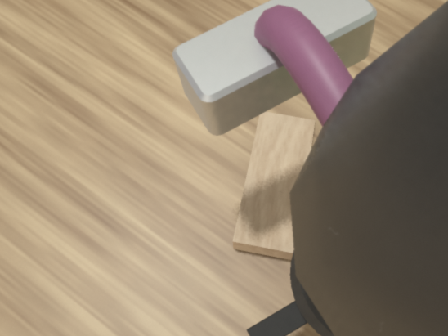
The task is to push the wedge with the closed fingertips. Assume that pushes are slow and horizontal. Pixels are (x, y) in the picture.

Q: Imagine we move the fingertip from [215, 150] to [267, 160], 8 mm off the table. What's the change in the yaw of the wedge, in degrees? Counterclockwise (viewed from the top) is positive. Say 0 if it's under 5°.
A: -26
